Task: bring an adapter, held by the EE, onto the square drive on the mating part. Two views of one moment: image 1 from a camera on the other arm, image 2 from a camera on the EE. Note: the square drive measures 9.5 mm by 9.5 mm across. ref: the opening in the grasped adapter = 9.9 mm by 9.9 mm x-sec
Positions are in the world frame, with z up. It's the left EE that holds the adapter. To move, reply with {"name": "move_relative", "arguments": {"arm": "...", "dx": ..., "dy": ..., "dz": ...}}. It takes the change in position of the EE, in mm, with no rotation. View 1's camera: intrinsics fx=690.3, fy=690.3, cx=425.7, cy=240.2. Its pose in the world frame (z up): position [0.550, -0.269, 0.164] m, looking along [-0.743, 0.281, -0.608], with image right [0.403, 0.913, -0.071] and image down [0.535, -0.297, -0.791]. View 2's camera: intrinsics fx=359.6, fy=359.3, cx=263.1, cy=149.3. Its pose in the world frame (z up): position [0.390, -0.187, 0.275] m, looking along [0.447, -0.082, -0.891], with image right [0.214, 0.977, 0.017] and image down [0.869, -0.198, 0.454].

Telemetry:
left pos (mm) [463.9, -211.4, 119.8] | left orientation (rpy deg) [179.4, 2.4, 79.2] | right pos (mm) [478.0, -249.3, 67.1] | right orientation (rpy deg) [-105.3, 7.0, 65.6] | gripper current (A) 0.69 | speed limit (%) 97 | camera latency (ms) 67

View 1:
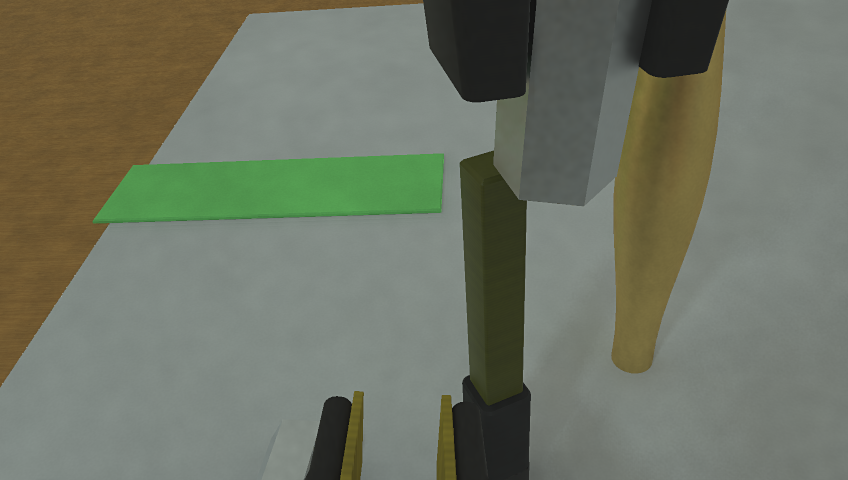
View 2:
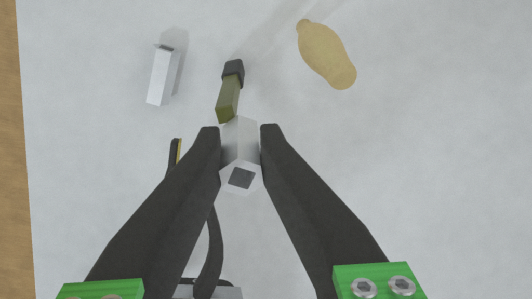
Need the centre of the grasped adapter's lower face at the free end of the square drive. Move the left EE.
{"name": "move_relative", "arguments": {"arm": "left", "dx": -10.4, "dy": -6.2, "dz": -1.8}}
